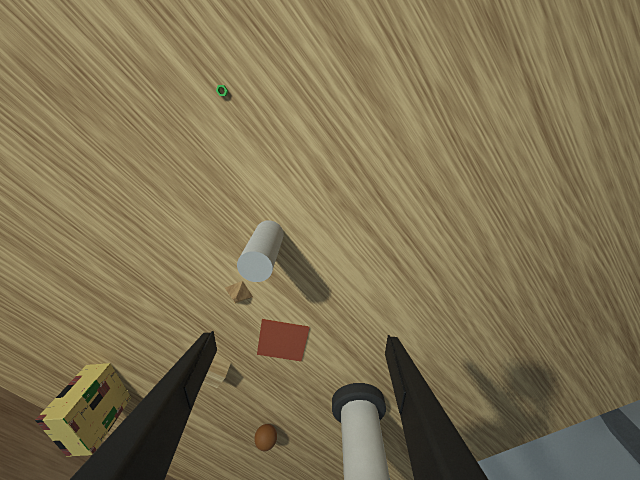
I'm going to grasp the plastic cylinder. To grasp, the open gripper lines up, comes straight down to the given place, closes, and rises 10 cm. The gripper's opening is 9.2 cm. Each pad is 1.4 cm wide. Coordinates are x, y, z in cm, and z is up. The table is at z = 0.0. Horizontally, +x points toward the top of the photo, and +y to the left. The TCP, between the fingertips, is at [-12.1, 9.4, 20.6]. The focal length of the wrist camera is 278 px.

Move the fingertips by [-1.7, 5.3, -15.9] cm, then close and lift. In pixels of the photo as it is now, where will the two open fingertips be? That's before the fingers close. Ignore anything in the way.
[221, 242] and [305, 243]

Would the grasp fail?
No

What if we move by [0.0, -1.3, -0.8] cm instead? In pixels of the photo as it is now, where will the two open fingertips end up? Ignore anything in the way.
[243, 330] and [406, 334]

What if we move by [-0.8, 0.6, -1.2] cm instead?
[215, 334] and [370, 337]
